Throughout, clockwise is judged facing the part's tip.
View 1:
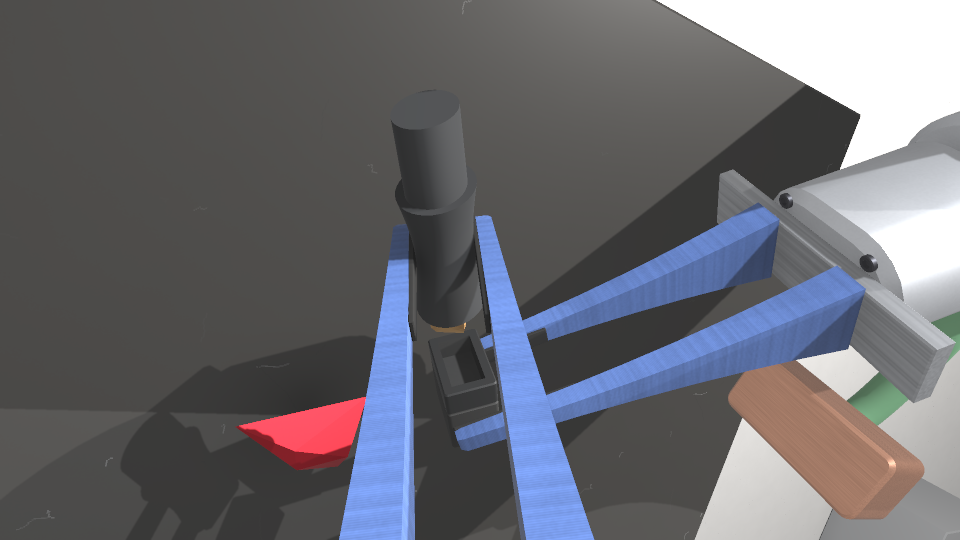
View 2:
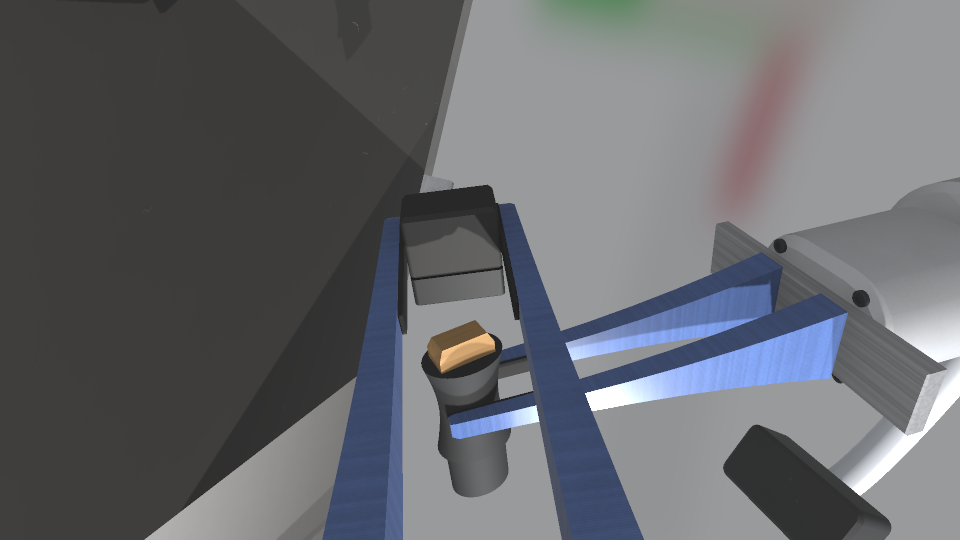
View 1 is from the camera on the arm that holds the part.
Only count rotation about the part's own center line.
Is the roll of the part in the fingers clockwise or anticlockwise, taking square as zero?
anticlockwise
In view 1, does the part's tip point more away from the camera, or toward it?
away
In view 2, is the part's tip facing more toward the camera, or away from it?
toward
